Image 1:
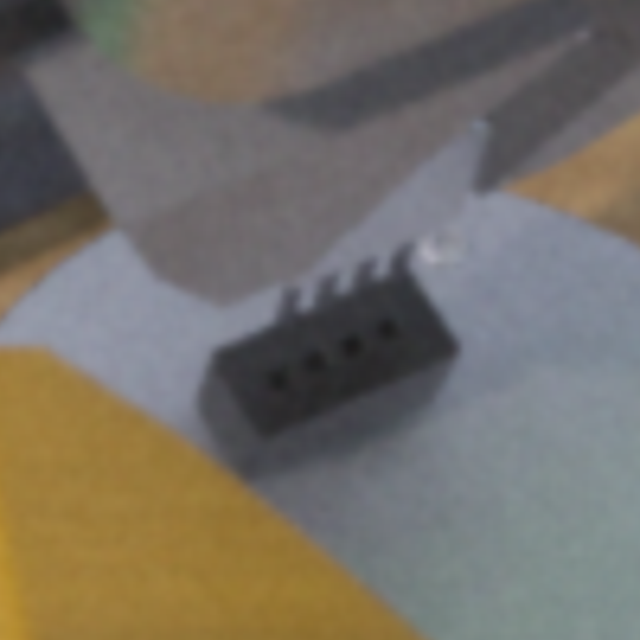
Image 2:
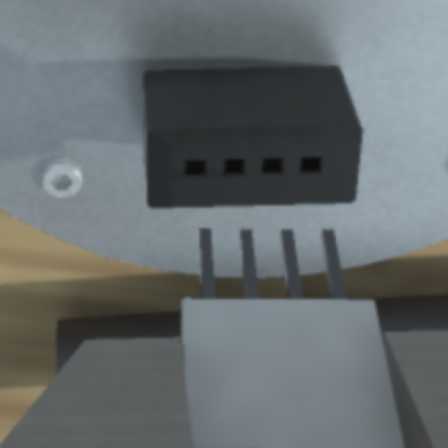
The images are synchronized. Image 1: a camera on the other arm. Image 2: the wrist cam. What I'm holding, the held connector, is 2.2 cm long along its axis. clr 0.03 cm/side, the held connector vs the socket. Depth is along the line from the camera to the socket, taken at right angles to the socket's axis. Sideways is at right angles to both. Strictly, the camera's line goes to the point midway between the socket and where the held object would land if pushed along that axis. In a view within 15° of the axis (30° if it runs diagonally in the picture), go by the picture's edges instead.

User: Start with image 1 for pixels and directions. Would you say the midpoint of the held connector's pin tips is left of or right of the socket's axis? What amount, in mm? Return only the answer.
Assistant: left, 1.3 mm
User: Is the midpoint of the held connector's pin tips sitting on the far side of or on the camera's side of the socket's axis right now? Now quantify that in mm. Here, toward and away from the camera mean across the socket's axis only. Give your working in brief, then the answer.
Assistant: Image 1: tip at (340, 299), socket at (335, 351)
Image 2: tip at (266, 233), socket at (253, 167)
Let g be the gap along the axis, d the offset away from image 1's camera, and s the offset to the right in image 1
s ≈ -1.3 mm
In image 1 it looks 4.0 mm out along the axis: 0.46 g + 0.89 d + 0.01 s = 4.0
In image 2 it looks -0.1 mm across the axis (right is positive): -0.89 d - 0.46 s = -0.1
Solving: g = 7.2 mm, d = 0.8 mm
Final answer: far side, 0.8 mm
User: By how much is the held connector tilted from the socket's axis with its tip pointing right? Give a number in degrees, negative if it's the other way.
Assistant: 4
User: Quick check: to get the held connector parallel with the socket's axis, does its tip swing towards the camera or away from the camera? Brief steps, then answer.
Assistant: If it were straight, the held connector would be seen about 29° from end-on
It's seen about 35° from end-on
Its back end leans 35 - 29 = 6° away from the camera, so its tip points towards the camera
Final answer: away
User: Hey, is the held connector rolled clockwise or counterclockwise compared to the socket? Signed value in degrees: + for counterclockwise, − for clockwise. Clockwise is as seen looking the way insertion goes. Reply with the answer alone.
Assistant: 0
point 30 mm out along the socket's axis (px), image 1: (412, 175)
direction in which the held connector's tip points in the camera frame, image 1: [0.04, 0.60, 0.80]
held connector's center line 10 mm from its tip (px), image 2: (277, 327)
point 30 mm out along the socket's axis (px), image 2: (308, 436)
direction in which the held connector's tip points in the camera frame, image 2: [0.02, -0.56, 0.83]
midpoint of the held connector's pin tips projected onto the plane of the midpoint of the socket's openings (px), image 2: (255, 180)
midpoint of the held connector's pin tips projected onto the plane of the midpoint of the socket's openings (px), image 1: (323, 337)
